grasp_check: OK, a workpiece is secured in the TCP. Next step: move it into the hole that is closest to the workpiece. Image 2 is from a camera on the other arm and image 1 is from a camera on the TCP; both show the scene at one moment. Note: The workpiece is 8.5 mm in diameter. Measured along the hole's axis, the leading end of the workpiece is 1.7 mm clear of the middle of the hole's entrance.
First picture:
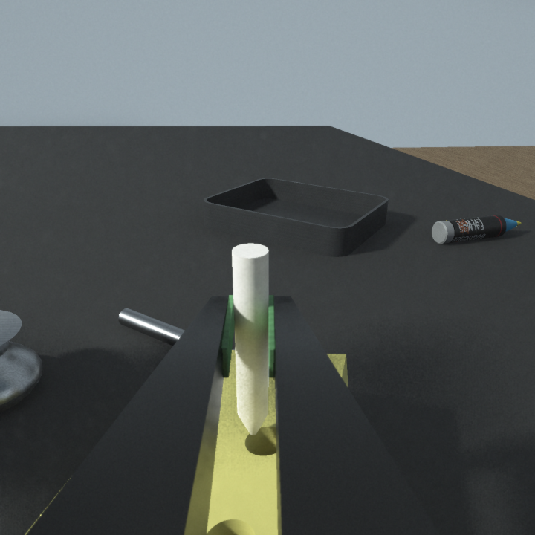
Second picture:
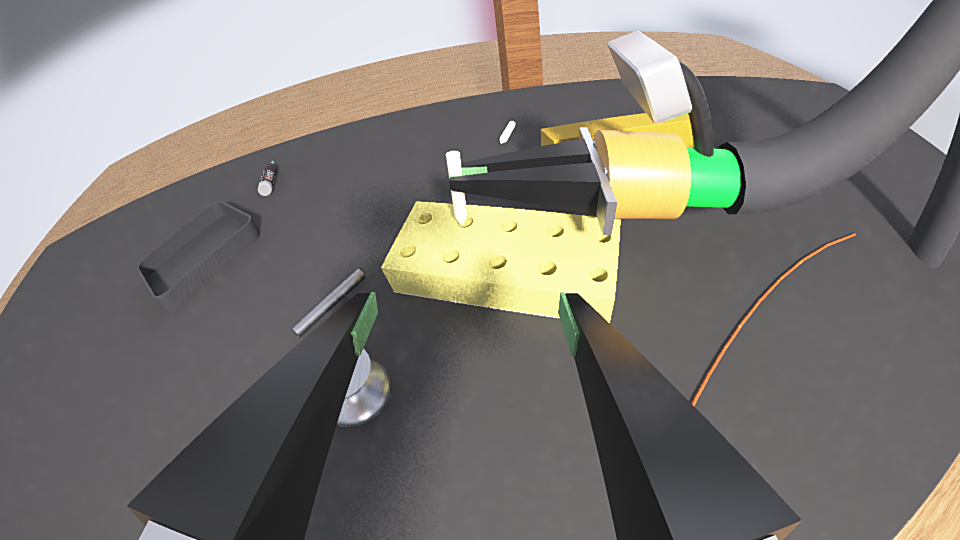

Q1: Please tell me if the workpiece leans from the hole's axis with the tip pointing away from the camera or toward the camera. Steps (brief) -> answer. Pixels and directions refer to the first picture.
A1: If it were straight, the workpiece would be seen about 51° from end-on
It's seen about 46° from end-on
Its tail end leans 51 - 46 = 5° toward the camera, so its tip points away from the camera
Final answer: away
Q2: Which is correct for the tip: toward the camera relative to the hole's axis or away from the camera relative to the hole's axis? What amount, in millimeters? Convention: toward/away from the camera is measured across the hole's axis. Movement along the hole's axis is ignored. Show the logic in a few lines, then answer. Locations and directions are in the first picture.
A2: The first picture: tip at [253, 432], hole at [265, 440]
The second picture: tip at [461, 223], hole at [465, 221]
Let g be the gap along the axis, d the offset away from the first picture's camera, and s the offset to the right in the first picture
s ≈ -3.1 mm
In the first picture it looks 2.7 mm out along the axis: 0.76 g + 0.65 d + 0.01 s = 2.7
In the second picture it looks -2.6 mm across the axis (right is positive): -0.99 d + 0.11 s = -2.6
Solving: g = 1.6 mm, d = 2.3 mm
Final answer: 2.3 mm away
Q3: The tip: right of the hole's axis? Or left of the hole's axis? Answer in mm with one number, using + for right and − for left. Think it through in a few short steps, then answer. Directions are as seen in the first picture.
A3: Tip at [253, 432], hole at [265, 440]
Gap along the axis ≈ 1.7 mm
Pushed straight in, it lands at [253, 437]
Its miss has a component of 11.3 px left
Scale that way ≈ 3.6 px/mm
Offset = 11.3 / 3.6 = 3.1 mm
Final answer: -3.1
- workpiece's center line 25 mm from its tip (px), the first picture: [252, 358]
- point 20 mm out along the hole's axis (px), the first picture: [257, 379]
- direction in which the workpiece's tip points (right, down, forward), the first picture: [0.00, 0.90, 0.43]
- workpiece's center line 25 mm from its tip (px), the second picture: [458, 194]
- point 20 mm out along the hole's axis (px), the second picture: [459, 201]
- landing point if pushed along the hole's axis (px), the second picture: [462, 225]
